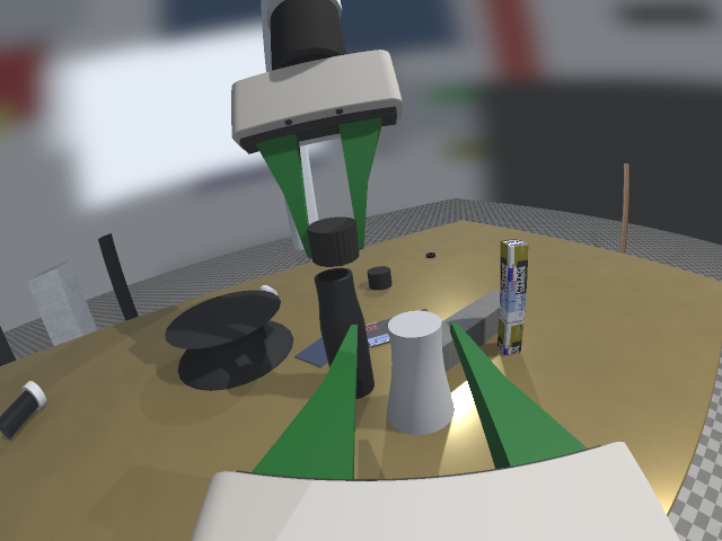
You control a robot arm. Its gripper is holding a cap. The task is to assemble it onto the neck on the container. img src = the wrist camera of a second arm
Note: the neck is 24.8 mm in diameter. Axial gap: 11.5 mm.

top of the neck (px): x=333, y=274
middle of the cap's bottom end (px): x=335, y=256
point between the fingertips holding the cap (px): x=335, y=253
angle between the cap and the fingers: 30°

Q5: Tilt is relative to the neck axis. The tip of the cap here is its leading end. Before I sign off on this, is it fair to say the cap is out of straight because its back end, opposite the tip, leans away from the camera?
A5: No

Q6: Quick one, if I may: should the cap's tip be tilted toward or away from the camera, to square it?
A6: Toward
